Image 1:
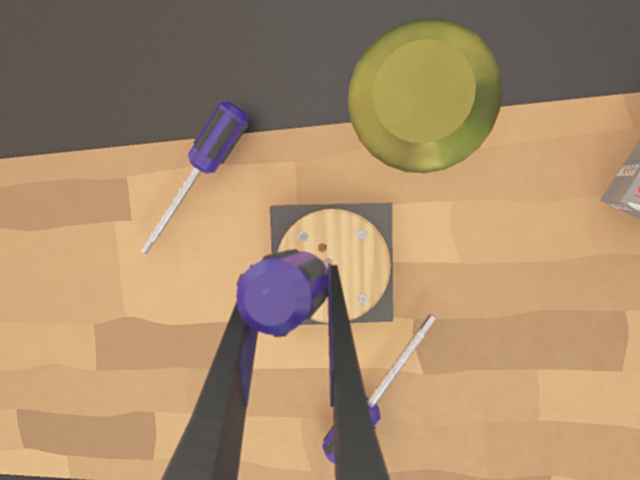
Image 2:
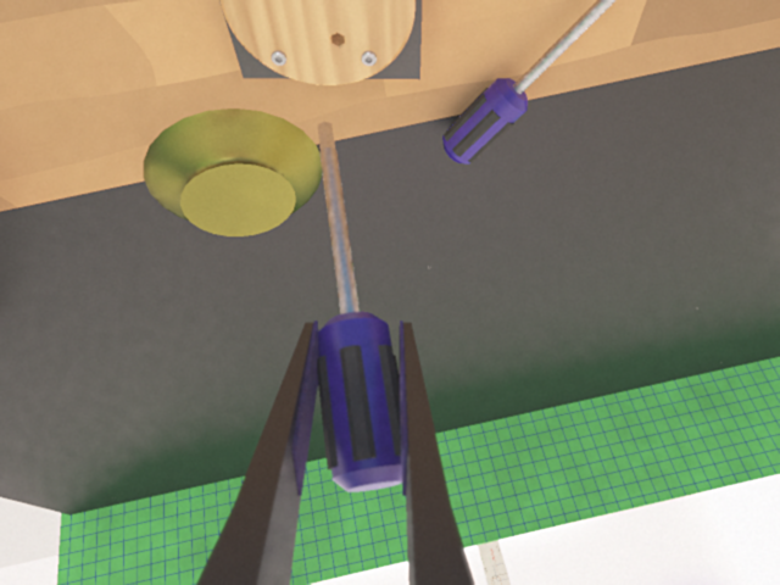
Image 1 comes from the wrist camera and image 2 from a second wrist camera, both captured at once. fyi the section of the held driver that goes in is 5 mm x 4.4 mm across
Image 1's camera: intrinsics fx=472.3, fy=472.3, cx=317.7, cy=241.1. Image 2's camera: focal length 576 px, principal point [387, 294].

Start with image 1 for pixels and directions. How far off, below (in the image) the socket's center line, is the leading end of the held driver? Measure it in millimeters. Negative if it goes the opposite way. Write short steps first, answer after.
Leading end at [328, 262], socket at [322, 247]
Gap along the axis ≈ 40.6 mm
Pushed straight in, it lands at [323, 250]
Its miss has a component of 2.7 px toward the bottom of the picture
Scale that way ≈ 1.84 px/mm
Offset = 2.7 / 1.84 = 1.5 mm
Answer: 1.5
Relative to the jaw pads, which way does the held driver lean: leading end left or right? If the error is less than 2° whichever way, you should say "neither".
right
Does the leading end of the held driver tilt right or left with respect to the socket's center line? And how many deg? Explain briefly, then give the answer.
Leading end at [328, 262]
50 mm back along its center line: [309, 274]
If it were straight, that would be at [337, 286]
The difference has a component of 27.4 px left
At about 2.87 px/mm, that's 27.4 / 2.87 = 9.5 mm
Its tail end leans asin(9.5 / 50) = 11° that way, so its leading end points right
Answer: right, 11°
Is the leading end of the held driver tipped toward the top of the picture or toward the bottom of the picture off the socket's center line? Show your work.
Leading end at [328, 262]
50 mm back along its center line: [309, 274]
If it were straight, that would be at [337, 286]
The difference has a component of 11.5 px toward the top of the picture
At about 2.82 px/mm, that's 11.5 / 2.82 = 4.1 mm
Its tail end leans asin(4.1 / 50) = 5° that way, so its leading end points toward the bottom of the picture
Answer: down
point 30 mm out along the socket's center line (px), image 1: [325, 256]
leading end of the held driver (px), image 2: [324, 126]
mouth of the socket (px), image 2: [337, 40]
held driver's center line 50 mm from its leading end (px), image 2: [345, 273]
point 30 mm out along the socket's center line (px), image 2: [329, 104]
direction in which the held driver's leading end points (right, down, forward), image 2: [-0.15, -0.90, 0.40]
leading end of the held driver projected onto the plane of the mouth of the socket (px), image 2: [335, 36]
